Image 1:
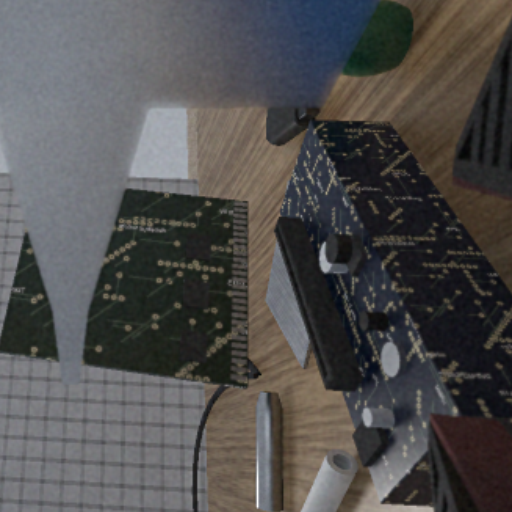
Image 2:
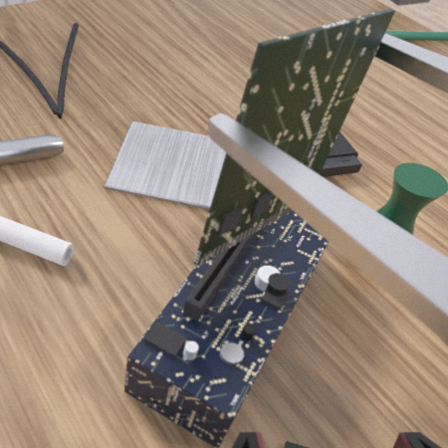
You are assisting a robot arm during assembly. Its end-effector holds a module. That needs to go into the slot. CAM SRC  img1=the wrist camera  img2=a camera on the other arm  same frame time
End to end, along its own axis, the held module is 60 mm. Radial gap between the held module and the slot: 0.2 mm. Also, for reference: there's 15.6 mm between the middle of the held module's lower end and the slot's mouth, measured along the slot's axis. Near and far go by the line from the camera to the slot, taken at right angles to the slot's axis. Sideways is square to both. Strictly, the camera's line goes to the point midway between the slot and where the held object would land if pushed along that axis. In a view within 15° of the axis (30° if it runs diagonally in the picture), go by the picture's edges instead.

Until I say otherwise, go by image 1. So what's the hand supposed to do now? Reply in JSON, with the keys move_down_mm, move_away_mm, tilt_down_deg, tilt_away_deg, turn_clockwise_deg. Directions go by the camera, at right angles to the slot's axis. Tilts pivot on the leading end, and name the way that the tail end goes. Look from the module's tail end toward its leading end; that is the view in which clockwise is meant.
{"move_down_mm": 0.8, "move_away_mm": 7.4, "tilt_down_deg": 5, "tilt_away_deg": -4, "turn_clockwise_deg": -17}
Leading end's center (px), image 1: (247, 287)
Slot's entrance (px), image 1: (298, 292)
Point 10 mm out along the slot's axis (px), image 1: (260, 290)
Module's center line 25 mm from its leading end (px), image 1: (150, 274)
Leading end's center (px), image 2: (254, 231)
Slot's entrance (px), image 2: (233, 248)
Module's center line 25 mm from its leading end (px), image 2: (282, 161)
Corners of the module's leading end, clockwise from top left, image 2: (195, 262), (301, 201), (304, 204), (199, 266)
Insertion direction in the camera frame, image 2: [-0.07, 0.63, 0.77]
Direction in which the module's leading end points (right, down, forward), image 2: [-0.13, 0.69, 0.71]
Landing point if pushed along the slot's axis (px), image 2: (243, 264)
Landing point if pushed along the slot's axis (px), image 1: (309, 289)
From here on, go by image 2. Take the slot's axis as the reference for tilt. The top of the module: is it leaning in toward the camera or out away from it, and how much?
Out away from the camera, 6 degrees
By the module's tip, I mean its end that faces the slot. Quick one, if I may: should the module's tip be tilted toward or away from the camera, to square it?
Away
